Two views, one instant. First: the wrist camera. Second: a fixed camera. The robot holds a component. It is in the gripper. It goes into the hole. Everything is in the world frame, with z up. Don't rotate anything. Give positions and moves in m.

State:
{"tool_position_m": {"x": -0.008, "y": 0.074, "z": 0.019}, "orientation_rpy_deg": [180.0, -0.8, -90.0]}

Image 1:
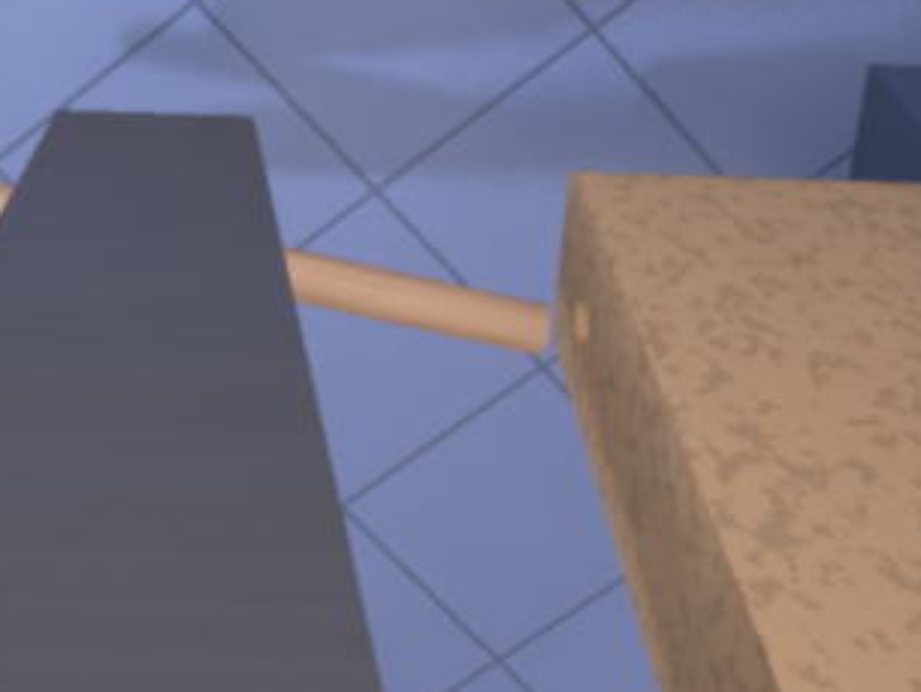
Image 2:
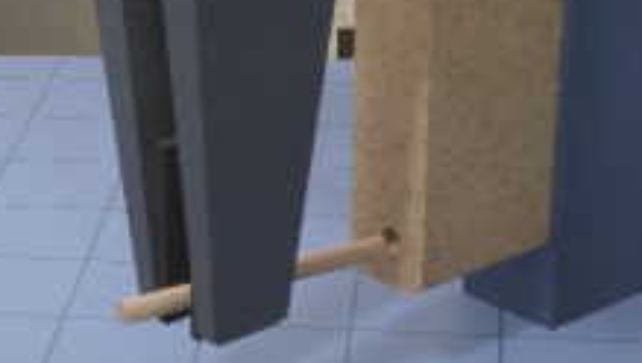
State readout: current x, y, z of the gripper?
{"x": -0.008, "y": 0.074, "z": 0.019}
